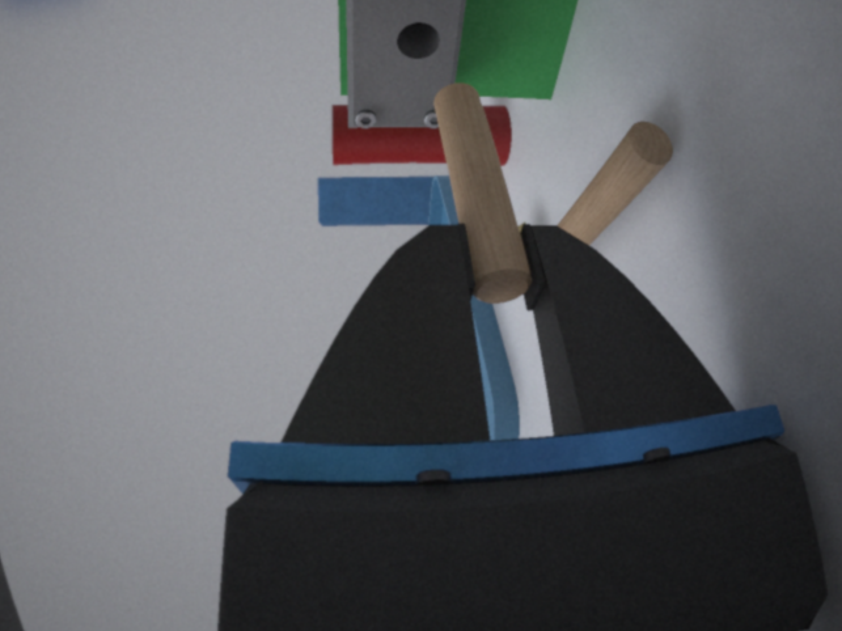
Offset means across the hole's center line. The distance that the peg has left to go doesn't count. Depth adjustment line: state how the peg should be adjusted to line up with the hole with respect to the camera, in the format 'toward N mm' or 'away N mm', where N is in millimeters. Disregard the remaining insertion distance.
toward 7 mm
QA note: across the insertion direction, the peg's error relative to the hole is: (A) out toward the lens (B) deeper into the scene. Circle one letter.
B
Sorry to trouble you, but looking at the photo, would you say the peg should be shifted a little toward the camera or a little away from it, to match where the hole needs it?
toward
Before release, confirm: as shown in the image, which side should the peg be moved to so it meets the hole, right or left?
Left
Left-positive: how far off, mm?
-6 mm
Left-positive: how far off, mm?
-6 mm
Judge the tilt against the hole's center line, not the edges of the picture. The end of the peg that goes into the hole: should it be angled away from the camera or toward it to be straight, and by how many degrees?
Away from the camera, 2°
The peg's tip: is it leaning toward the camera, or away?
toward
